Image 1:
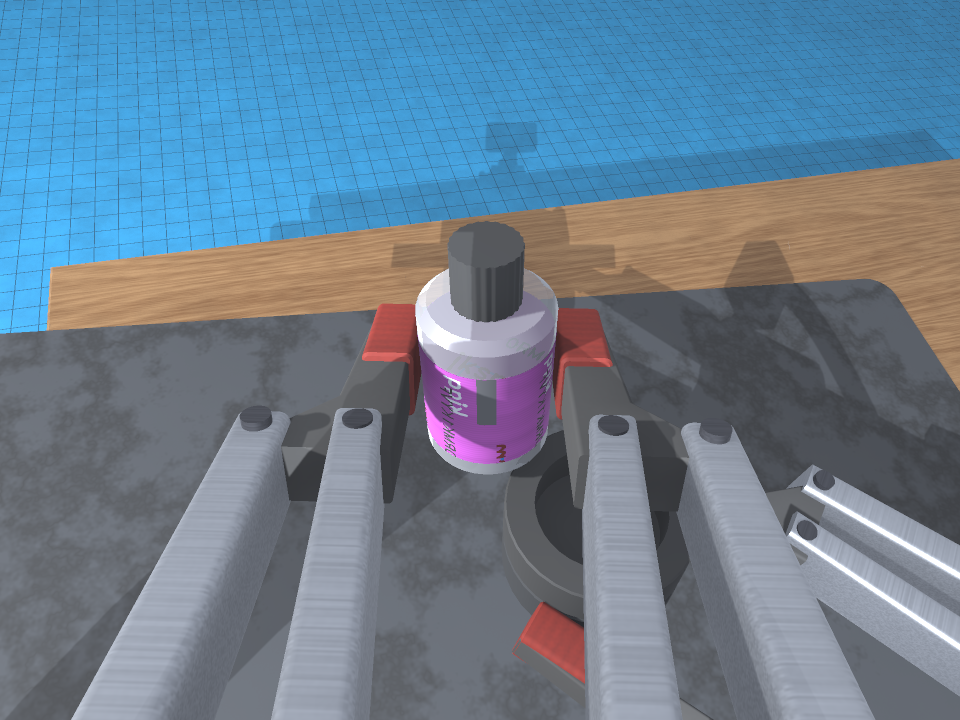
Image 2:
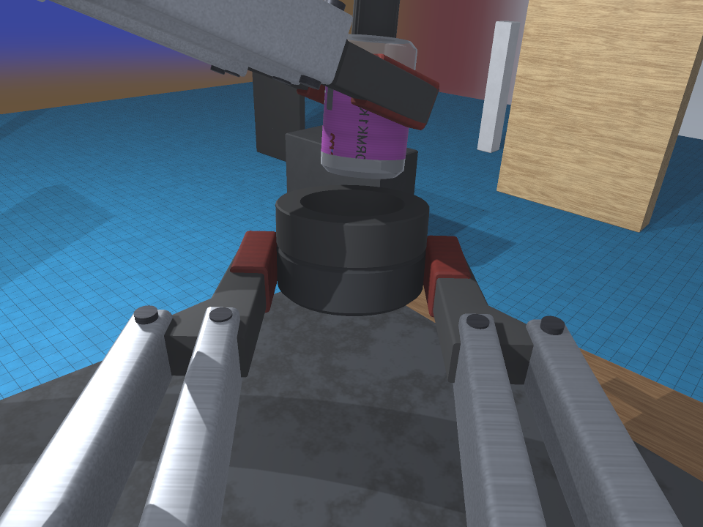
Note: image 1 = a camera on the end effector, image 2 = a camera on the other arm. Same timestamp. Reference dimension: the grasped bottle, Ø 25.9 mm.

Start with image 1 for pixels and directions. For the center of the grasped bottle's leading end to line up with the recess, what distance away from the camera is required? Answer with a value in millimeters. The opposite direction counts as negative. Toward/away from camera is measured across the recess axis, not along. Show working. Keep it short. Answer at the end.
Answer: Image 1: leading end at (487, 430), recess at (601, 505)
Image 2: leading end at (361, 172), recess at (352, 201)
Let g be the gap along the axis, d the offset away from image 1's camera, and s the offset to the right in image 1
s ≈ -25.8 mm
In image 1 it looks 8.3 mm out along the axis: 0.49 g + 0.86 d + 0.15 s = 8.3
In image 2 it looks 9.1 mm out along the axis: 0.97 g + 0.09 d - 0.23 s = 9.1
Solving: g = 2.1 mm, d = 13.0 mm
So: -13.0

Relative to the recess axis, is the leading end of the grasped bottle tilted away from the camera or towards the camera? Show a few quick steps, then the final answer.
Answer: If it were straight, the grasped bottle would be seen about 34° from end-on
It's seen about 38° from end-on
Its tail end leans 38 - 34 = 4° away from the camera, so its leading end points towards the camera
So: Towards

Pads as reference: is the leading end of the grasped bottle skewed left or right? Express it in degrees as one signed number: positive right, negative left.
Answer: 1

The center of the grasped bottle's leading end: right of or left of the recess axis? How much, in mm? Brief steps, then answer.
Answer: Leading end at (487, 430), recess at (601, 505)
Gap along the axis ≈ 1.9 mm
Pushed straight in, it lands at (487, 435)
Its miss has a component of 121.9 px left
Scale that way ≈ 4.73 px/mm
Offset = 121.9 / 4.73 = 25.8 mm
So: Left, 25.8 mm
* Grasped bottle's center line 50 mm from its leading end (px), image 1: (486, 245)
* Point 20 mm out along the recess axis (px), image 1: (615, 453)
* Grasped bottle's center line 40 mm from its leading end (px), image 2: (374, 33)
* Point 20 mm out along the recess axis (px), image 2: (355, 122)
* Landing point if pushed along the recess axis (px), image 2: (361, 178)

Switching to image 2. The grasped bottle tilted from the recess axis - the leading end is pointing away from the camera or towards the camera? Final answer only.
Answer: Towards

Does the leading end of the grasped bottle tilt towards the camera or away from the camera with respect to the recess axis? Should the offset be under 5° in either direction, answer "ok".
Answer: ok
